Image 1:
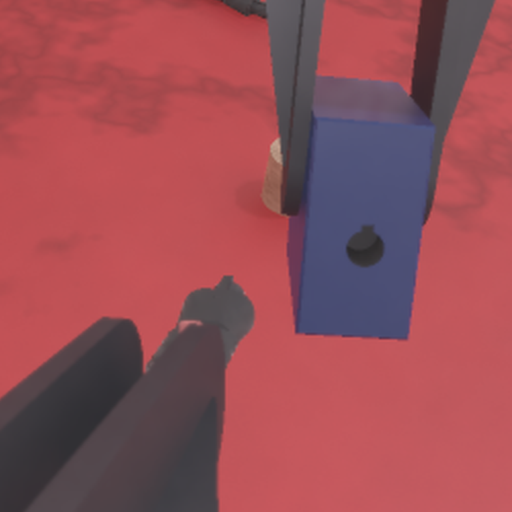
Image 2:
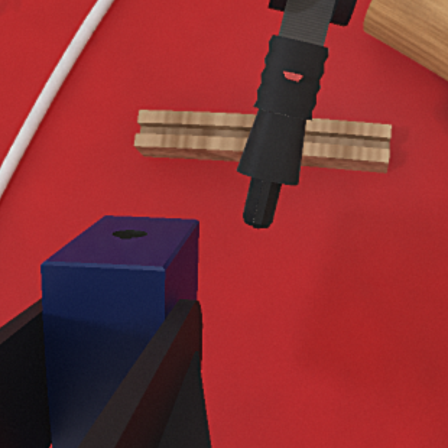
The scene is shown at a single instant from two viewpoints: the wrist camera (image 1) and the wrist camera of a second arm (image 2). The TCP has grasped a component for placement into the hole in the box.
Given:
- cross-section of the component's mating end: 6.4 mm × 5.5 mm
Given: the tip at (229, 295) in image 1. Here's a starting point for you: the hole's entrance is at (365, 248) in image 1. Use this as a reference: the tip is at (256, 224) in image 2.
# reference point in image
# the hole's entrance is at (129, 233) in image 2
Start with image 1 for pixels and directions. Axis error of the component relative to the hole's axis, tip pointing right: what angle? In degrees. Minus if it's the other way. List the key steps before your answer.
Tip at (229, 295)
10 mm back along its center line: (217, 316)
If it were straight, that would be at (228, 319)
The difference has a component of 10.9 px left
At about 6.65 px/mm, that's 10.9 / 6.65 = 1.6 mm
Its tail end leans asin(1.6 / 10) = 9° that way, so its tip points right
=> 9
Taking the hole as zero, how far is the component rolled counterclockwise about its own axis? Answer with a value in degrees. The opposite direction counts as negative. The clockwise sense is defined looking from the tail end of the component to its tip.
3
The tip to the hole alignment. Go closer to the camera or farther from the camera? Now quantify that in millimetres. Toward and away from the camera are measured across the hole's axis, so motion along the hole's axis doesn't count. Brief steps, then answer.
Image 1: tip at (229, 295), hole at (365, 248)
Image 2: tip at (256, 224), hole at (129, 233)
Let g be the gap along the axis, d the offset away from image 1's camera, and s the offset to the right in image 1
s ≈ -22.2 mm
In image 1 it looks 0.1 mm out along the axis: 0.33 g + 0.92 d + 0.19 s = 0.1
In image 2 it looks 1.7 mm out along the axis: 0.98 g + 0.22 d + 0.01 s = 1.7
Solving: g = 1.0 mm, d = 4.3 mm
=> closer, 4.3 mm
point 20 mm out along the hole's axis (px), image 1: (380, 293)
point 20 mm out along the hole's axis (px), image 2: (131, 115)
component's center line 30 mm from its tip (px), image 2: (296, 59)
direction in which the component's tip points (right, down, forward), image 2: [-0.23, 0.89, 0.39]
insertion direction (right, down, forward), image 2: [-0.06, 0.93, 0.36]
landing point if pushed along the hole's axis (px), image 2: (256, 229)
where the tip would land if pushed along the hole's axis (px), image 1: (229, 293)
